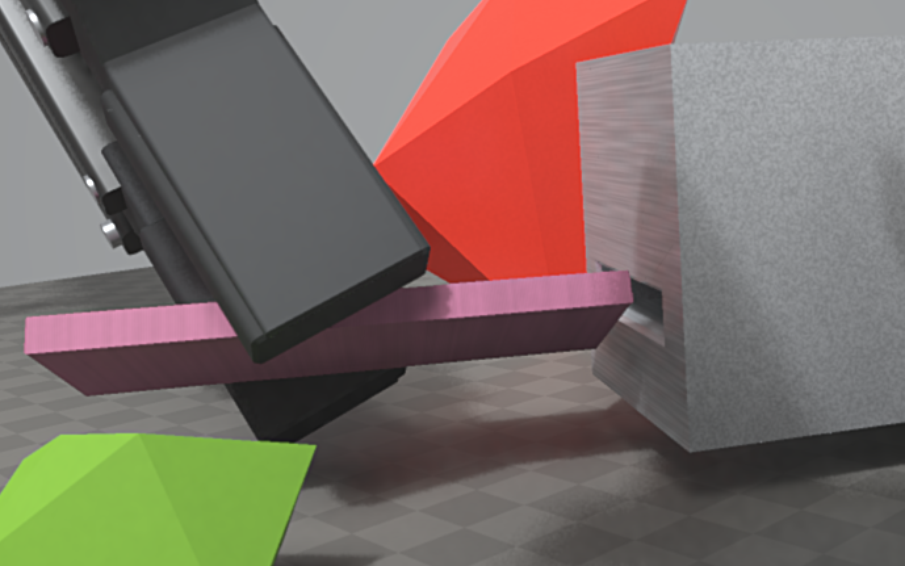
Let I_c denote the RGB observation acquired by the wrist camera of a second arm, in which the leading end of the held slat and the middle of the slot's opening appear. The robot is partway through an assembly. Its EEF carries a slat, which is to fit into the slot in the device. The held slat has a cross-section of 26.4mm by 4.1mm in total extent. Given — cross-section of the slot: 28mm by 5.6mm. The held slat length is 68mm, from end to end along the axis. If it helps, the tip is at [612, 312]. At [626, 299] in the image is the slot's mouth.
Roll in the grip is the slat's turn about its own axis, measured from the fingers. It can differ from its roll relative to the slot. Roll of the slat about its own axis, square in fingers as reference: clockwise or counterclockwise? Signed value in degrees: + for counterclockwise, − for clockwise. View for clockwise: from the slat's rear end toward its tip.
-8
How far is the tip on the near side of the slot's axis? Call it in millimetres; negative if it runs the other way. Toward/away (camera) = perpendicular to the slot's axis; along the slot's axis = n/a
-1.9
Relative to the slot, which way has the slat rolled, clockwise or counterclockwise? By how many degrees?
24 degrees counterclockwise
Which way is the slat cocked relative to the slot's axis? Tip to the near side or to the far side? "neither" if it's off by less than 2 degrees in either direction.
near side
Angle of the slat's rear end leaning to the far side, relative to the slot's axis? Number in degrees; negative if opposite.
4
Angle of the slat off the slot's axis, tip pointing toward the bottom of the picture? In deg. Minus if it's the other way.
1
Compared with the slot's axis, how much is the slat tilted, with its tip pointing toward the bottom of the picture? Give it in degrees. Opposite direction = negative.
1
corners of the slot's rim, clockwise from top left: [597, 265], [660, 293], [662, 340], [599, 304]
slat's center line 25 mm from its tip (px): [420, 329]
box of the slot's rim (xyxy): [597, 265, 662, 340]
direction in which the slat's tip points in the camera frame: [0.98, -0.06, 0.21]
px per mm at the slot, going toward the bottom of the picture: 7.7
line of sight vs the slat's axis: 78 degrees
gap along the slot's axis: 1.6 mm
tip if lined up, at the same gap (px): [615, 300]
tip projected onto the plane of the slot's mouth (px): [623, 311]
